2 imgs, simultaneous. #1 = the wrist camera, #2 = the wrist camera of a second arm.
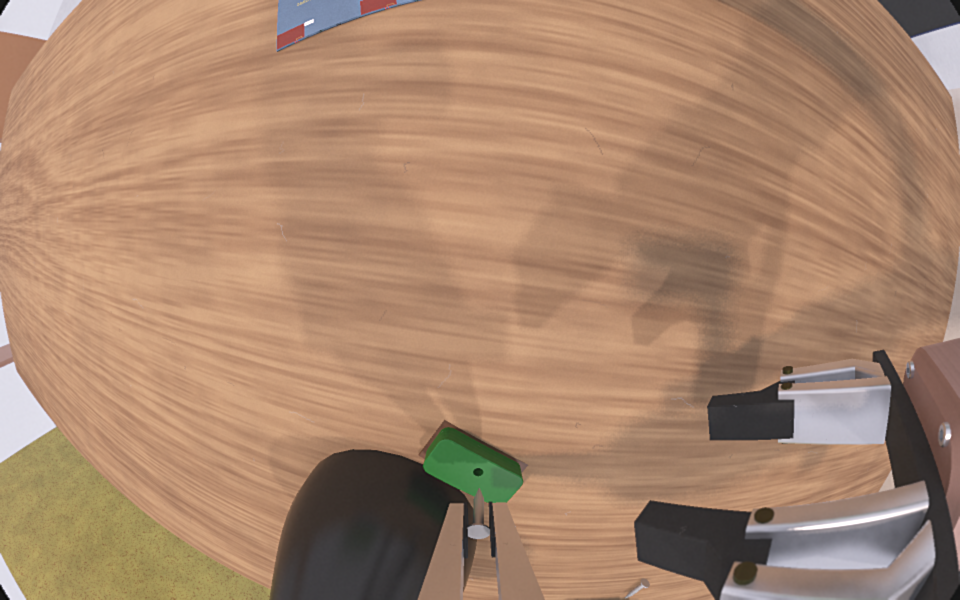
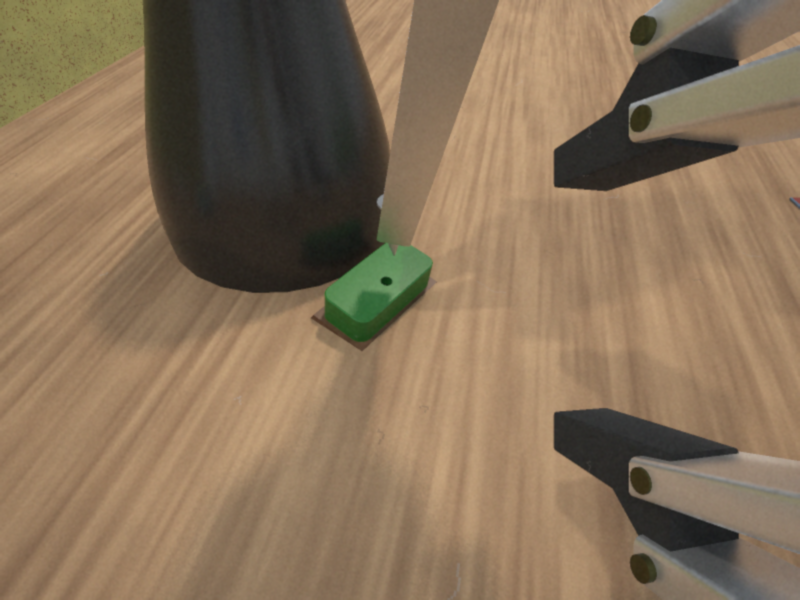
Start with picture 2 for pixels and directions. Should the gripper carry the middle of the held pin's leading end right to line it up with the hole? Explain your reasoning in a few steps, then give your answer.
Tip at [394, 255], hole at [386, 281]
Gap along the axis ≈ 16.2 mm
Pushed straight in, it lands at [389, 282]
Its miss has a component of 3.4 px right
Scale that way ≈ 2.34 px/mm
Offset = 3.4 / 2.34 = 1.5 mm
Final answer: no
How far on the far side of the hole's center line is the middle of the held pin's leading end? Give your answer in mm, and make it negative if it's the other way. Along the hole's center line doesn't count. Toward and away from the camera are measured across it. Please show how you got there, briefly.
Picture 2: tip at [394, 255], hole at [386, 281]
Picture 1: tip at [479, 488], hole at [478, 472]
Let g be the gap along the axis, d the offset away from picture 2's camera, and s the offset to the right in picture 2
s ≈ 1.5 mm
In picture 2 it looks 10.7 mm out along the axis: 0.68 g + 0.74 d = 10.7
In picture 1 it looks 0.4 mm across the axis (right is positive): -1.0 d + 0.01 s = 0.4
Solving: g = 16.2 mm, d = -0.4 mm
Final answer: -0.4
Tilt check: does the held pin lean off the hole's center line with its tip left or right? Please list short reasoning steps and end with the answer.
Tip at [394, 255]
10 mm back along its center line: [393, 236]
If it were straight, that would be at [397, 237]
The difference has a component of 4.0 px left
At about 2.58 px/mm, that's 4.0 / 2.58 = 1.6 mm
Its tail end leans asin(1.6 / 10) = 9° that way, so its tip points right
Final answer: right
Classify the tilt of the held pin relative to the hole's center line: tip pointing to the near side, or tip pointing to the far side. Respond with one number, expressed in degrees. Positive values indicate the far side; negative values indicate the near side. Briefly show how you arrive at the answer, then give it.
If it were straight, the held pin would be seen about 46° from end-on
It's seen about 48° from end-on
Its tail end leans 48 - 46 = 2° to the far side, so its tip points to the near side
Final answer: -2
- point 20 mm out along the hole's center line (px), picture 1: [478, 495]
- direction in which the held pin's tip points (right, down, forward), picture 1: [0.02, -0.26, 0.96]
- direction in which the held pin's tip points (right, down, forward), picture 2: [0.03, 0.68, 0.74]
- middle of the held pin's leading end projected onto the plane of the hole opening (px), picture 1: [479, 469]
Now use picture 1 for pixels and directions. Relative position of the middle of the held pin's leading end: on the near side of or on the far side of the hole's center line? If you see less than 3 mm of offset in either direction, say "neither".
neither
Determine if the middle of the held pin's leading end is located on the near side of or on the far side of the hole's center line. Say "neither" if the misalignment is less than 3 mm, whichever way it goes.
neither
